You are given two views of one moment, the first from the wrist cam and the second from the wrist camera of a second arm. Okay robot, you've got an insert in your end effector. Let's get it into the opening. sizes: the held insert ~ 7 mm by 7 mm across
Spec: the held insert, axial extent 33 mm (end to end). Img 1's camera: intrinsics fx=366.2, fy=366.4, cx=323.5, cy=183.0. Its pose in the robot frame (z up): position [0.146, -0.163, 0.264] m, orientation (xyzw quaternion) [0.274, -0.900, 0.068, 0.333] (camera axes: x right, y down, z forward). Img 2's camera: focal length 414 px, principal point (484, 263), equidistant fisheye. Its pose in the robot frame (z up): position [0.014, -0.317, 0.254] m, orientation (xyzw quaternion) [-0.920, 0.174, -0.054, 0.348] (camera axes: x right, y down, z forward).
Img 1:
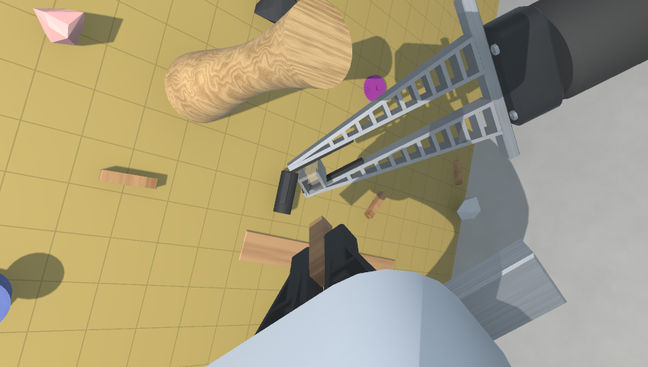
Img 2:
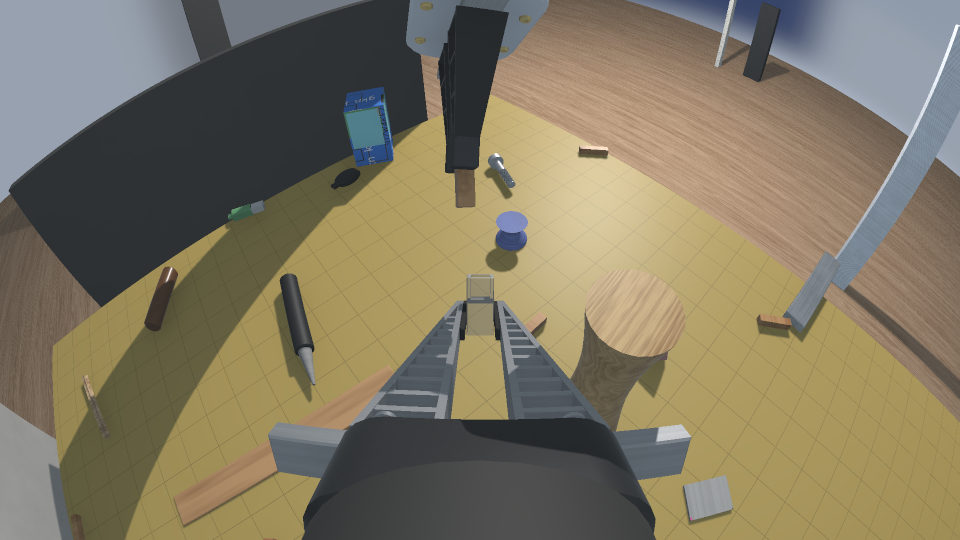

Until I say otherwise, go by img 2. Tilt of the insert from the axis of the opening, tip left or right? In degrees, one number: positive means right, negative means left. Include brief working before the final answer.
Tip at (465, 207)
10 mm back along its center line: (464, 182)
If it were straight, that would be at (465, 182)
The difference has a component of 1.1 px left
At about 2.47 px/mm, that's 1.1 / 2.47 = 0.4 mm
Its back end leans asin(0.4 / 10) = 2° that way, so its tip points right
Answer: 2

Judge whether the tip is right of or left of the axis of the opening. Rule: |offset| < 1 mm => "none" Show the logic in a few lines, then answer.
Tip at (465, 207), opening at (480, 275)
Gap along the axis ≈ 27.9 mm
Pushed straight in, it lands at (465, 275)
Its miss has a component of 15.2 px left
Scale that way ≈ 2.44 px/mm
Offset = 15.2 / 2.44 = 6.2 mm
Answer: left

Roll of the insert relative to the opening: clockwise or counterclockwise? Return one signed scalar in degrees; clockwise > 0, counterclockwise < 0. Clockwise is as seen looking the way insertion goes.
-12

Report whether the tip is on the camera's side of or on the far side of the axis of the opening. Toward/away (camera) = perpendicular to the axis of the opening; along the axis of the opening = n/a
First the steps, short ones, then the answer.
Img 2: tip at (465, 207), opening at (480, 275)
Img 1: tip at (320, 224), opening at (312, 185)
Let g be the gap along the axis, d the offset away from img 2's camera, and s the offset to the right in img 2
s ≈ -6.2 mm
In img 2 it looks 27.5 mm out along the axis: 0.99 g + 0.13 d = 27.5
In img 1 it looks 3.8 mm across the axis (right is positive): -0.87 d - 0.49 s = 3.8
Solving: g = 27.9 mm, d = -0.9 mm
Answer: camera's side
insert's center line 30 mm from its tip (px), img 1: (323, 272)
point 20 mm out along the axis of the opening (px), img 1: (312, 205)
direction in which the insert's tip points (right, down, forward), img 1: [-0.04, -0.46, 0.89]
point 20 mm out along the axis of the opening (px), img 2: (480, 226)
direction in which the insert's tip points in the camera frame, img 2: [0.04, 0.99, 0.10]
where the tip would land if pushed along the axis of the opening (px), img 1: (320, 194)
